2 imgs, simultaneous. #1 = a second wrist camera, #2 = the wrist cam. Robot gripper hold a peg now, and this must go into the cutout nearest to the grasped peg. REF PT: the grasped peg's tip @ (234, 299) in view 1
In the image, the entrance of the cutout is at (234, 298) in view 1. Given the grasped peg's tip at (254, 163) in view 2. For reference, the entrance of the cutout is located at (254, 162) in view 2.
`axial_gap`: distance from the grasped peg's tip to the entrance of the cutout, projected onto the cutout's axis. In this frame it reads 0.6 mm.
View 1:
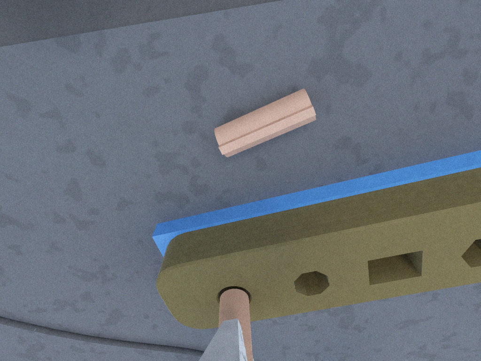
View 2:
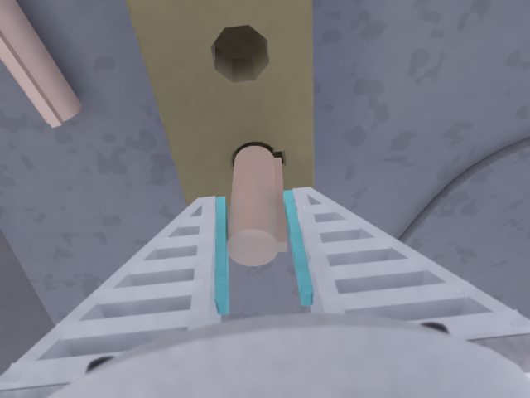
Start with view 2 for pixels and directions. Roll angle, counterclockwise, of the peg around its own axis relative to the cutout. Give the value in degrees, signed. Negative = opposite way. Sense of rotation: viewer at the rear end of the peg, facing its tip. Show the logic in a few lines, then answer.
Across its tip, its midline runs from (231, 164) to (278, 161)
Matched to the cutout, that would run from (231, 165) to (278, 161)
So it's rolled about 2° clockwise
Final answer: -2

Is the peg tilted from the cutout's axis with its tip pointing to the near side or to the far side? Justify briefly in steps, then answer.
If it were straight, the peg would be seen about 36° from end-on
It's seen about 33° from end-on
Its rear end leans 36 - 33 = 3° to the near side, so its tip points to the far side
Final answer: far side

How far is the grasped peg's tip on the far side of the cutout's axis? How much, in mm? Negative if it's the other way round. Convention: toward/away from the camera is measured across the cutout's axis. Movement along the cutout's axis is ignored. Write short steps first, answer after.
View 2: tip at (254, 163), cutout at (254, 162)
View 1: tip at (234, 299), cutout at (234, 298)
Let g be the gap along the axis, d the offset away from view 2's camera, and s the offset to the right in view 2
s ≈ 0.0 mm
In view 2 it looks 0.3 mm out along the axis: 0.59 g + 0.81 d = 0.3
In view 1 it looks 0.1 mm across the axis (right is positive): -0.96 d + 0.27 s = 0.1
Solving: g = 0.7 mm, d = -0.1 mm
Final answer: -0.1
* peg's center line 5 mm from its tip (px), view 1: (234, 310)
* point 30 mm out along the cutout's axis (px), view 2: (263, 245)
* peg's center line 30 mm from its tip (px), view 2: (252, 243)
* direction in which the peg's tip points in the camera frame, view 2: [0.00, -0.62, 0.78]
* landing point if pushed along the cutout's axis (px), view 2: (254, 161)
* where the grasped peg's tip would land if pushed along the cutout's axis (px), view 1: (234, 298)

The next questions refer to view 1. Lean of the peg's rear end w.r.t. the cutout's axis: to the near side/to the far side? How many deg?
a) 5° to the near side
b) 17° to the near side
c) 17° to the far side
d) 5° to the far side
a

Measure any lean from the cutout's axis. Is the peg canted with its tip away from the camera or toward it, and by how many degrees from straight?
Tip away from the camera, 5°
